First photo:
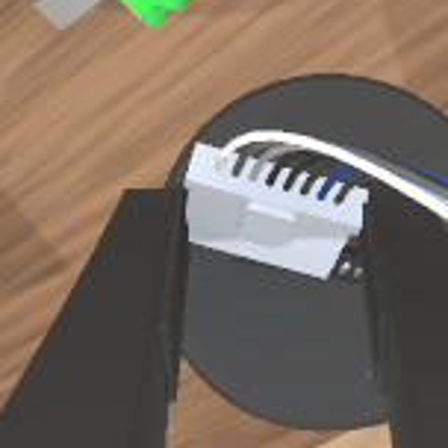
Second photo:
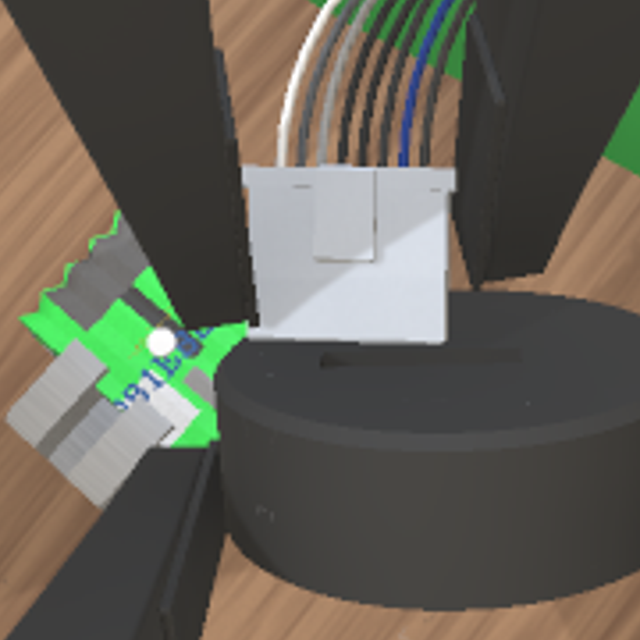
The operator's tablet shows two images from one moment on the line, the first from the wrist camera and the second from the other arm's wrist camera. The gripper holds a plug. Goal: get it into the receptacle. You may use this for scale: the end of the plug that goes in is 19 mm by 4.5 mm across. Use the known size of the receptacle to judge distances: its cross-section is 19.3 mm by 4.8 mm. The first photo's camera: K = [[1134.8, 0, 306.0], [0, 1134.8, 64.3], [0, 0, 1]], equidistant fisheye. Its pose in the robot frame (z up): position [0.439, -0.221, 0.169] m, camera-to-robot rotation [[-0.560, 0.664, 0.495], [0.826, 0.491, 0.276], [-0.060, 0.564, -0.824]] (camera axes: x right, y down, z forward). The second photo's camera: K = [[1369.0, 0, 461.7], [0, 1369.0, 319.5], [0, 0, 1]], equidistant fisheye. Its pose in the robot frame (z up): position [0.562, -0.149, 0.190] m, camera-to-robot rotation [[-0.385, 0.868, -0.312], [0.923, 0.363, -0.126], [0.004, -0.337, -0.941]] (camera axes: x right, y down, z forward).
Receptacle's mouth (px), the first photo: (309, 257)
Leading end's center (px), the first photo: (256, 244)
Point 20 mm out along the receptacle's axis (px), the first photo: (328, 228)
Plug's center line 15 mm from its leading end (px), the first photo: (275, 191)
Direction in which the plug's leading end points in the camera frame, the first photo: [-0.19, 0.54, 0.82]
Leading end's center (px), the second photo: (347, 341)
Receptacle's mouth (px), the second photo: (421, 357)
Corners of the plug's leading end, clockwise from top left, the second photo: (246, 339), (256, 337), (447, 342), (443, 344)
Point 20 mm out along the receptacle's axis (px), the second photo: (414, 152)
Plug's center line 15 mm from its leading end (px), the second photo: (351, 185)
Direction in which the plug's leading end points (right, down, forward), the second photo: [-0.02, 1.00, 0.02]
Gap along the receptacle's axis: 1.8 mm
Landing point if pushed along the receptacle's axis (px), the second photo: (348, 358)
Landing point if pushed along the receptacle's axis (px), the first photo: (255, 246)
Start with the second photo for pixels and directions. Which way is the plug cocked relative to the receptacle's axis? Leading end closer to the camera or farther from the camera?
Closer
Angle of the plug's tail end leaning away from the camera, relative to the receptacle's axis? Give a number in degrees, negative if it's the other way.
+15
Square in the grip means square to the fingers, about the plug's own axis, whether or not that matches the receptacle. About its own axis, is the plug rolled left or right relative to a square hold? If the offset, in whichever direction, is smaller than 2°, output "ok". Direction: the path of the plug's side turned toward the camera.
Left
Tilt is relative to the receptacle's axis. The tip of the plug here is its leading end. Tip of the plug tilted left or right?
Left
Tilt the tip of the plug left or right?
Right
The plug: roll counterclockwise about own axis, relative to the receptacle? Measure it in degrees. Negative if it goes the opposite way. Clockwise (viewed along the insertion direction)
-5
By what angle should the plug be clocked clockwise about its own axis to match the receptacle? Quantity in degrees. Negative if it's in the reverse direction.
-5
